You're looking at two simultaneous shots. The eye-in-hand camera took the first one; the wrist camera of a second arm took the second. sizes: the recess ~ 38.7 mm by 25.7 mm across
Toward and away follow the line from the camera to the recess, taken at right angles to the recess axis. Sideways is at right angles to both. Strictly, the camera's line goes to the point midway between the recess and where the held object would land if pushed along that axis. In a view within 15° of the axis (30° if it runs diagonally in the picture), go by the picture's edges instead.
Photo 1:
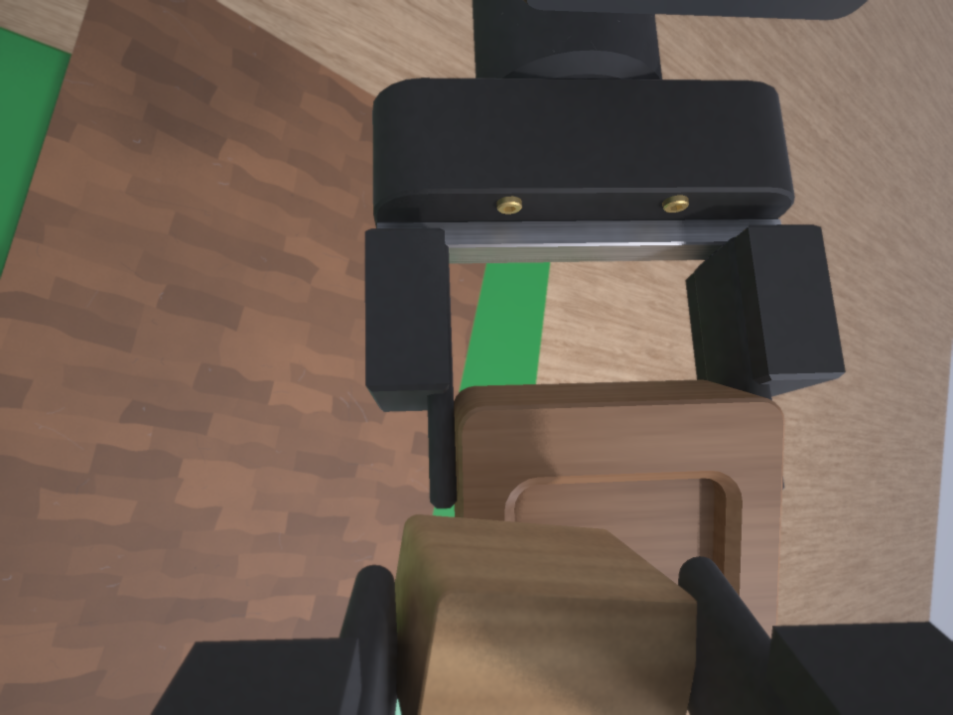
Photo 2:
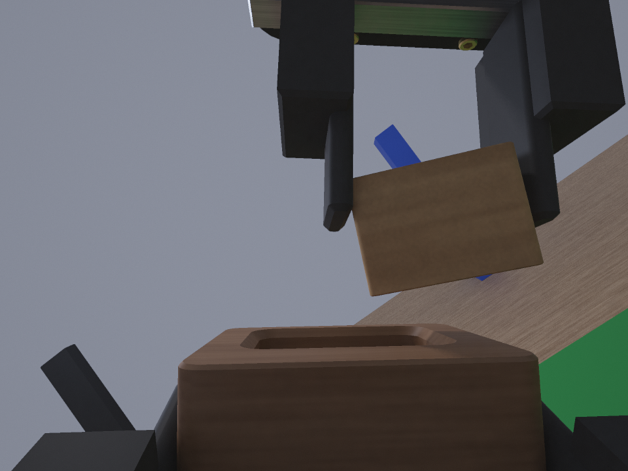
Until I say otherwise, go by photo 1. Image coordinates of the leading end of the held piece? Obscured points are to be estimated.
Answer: [503, 587]
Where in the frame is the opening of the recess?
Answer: [624, 555]
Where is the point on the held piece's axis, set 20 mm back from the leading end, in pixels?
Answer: [551, 660]
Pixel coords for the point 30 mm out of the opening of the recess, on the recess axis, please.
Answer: [699, 653]
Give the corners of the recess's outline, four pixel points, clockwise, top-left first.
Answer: [515, 489], [732, 480], [728, 618], [517, 630]
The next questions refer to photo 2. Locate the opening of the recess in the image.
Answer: [343, 335]
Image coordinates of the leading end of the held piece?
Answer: [446, 278]
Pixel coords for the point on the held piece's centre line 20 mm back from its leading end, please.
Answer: [426, 191]
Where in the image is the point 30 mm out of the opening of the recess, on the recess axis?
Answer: [339, 201]
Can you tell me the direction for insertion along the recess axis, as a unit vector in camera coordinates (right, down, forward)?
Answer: [0.02, 1.00, -0.10]
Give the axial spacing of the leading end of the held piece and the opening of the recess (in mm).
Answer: 12.0 mm
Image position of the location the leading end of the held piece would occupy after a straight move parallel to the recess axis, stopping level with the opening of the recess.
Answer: [449, 333]
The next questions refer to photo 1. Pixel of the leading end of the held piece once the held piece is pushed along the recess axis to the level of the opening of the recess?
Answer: [494, 555]
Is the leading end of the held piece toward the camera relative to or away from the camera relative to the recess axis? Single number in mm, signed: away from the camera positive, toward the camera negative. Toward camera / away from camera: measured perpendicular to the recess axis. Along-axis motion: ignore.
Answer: -11.2
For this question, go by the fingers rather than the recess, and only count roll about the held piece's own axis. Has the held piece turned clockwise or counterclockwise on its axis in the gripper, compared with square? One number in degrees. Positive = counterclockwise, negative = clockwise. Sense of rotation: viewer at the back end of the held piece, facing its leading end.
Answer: -11
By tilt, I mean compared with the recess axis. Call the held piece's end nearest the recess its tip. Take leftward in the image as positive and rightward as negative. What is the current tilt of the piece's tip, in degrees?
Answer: 9°
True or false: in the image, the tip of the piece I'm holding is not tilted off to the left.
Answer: False
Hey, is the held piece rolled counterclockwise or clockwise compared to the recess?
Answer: clockwise
